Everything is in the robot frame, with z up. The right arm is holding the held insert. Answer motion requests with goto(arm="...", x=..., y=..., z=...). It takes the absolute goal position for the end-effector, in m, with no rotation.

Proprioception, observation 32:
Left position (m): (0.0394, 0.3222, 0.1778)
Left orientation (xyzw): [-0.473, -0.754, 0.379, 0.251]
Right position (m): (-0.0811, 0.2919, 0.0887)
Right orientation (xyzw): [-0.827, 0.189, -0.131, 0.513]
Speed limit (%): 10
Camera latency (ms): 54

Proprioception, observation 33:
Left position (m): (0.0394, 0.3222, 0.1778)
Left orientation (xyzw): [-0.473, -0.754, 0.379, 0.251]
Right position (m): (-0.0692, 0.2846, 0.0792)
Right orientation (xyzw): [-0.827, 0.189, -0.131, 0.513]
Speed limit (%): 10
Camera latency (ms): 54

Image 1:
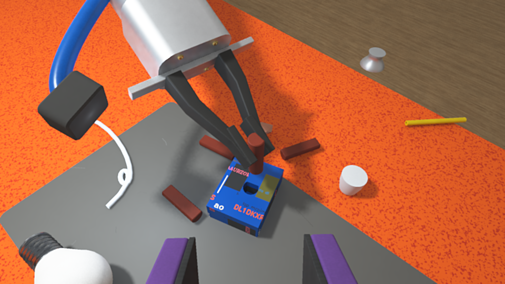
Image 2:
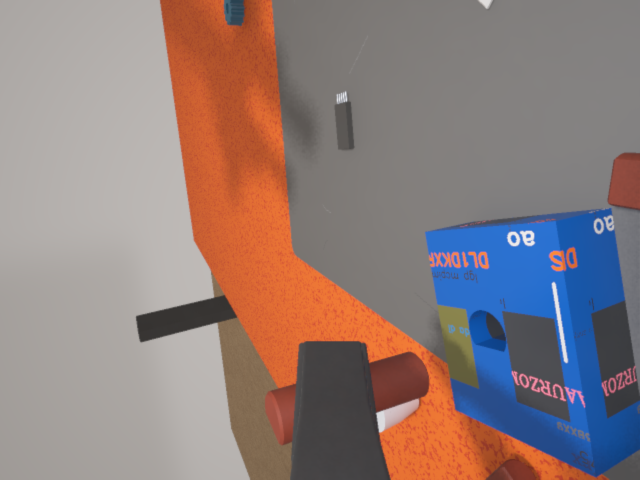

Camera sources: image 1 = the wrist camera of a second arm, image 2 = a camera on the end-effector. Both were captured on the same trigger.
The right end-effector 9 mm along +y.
goto(arm="right", x=-0.0692, y=0.2936, z=0.0792)
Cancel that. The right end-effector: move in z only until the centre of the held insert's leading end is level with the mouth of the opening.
goto(arm="right", x=-0.0692, y=0.2846, z=0.0504)
